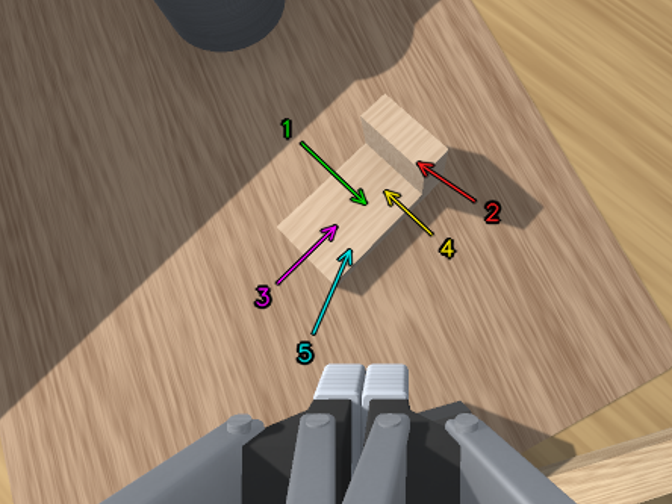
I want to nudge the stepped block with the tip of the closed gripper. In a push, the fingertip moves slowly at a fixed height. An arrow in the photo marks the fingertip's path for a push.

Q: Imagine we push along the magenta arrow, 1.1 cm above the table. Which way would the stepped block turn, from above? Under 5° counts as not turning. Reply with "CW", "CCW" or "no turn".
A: no turn
